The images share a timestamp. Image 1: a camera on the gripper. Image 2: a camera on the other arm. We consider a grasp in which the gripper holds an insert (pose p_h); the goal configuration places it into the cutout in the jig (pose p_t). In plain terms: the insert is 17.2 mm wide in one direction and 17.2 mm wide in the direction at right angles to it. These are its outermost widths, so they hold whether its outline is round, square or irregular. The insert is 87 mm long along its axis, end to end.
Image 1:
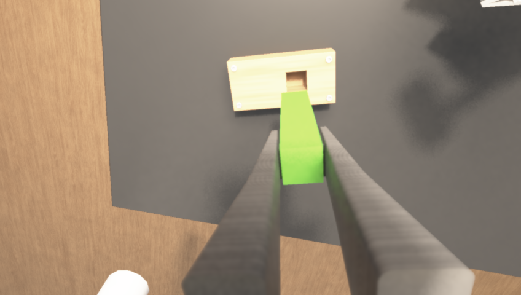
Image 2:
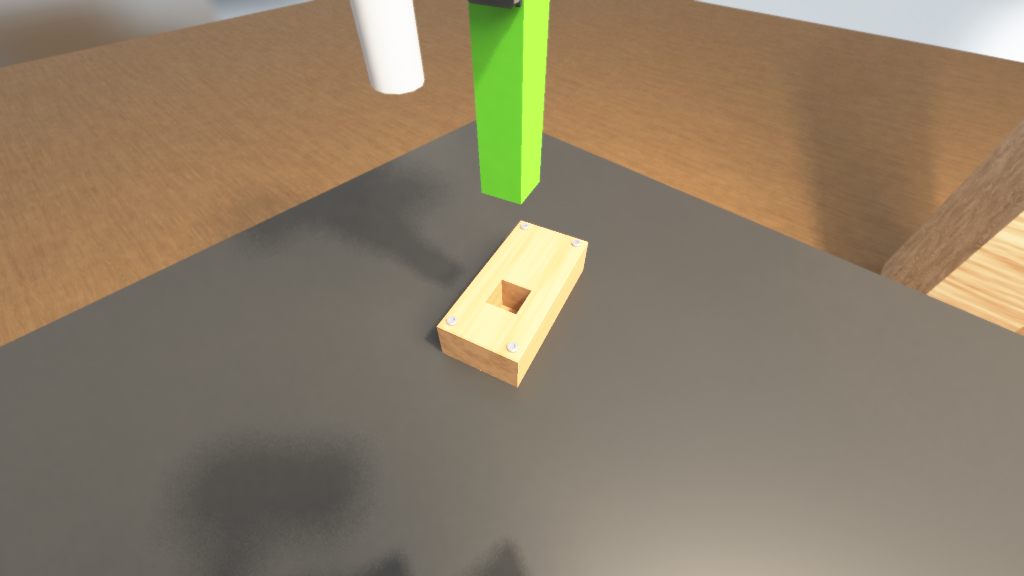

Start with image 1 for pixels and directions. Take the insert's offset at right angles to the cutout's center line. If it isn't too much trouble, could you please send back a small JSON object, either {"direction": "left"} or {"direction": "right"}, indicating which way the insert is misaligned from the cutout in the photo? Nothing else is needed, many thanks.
{"direction": "left"}
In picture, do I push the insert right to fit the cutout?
Yes
